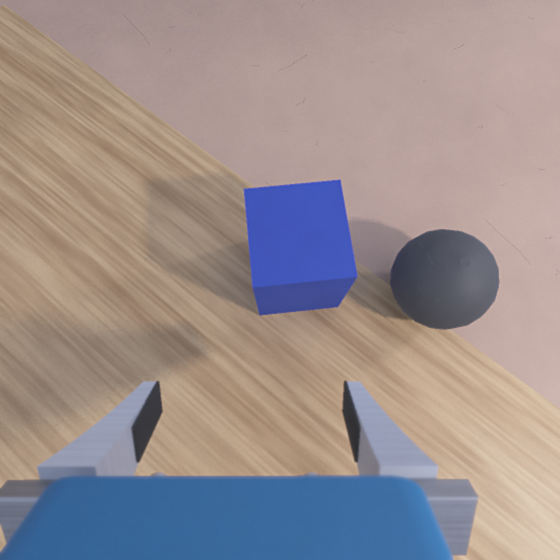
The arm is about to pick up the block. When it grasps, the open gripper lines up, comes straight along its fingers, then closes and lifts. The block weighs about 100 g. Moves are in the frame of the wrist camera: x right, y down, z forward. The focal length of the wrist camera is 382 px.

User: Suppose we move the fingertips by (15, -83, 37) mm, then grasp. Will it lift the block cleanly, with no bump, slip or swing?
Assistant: Yes

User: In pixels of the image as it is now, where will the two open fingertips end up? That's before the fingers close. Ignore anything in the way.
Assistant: (220, 189) and (362, 189)

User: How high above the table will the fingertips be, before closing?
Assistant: 53 mm

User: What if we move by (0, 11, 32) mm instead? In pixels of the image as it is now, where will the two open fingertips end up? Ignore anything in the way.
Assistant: (183, 399) and (331, 398)

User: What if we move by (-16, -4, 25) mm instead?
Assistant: (142, 369) and (295, 369)

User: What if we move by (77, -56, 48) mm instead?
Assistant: (351, 250) and (485, 249)

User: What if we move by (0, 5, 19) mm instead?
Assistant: (175, 394) and (335, 393)
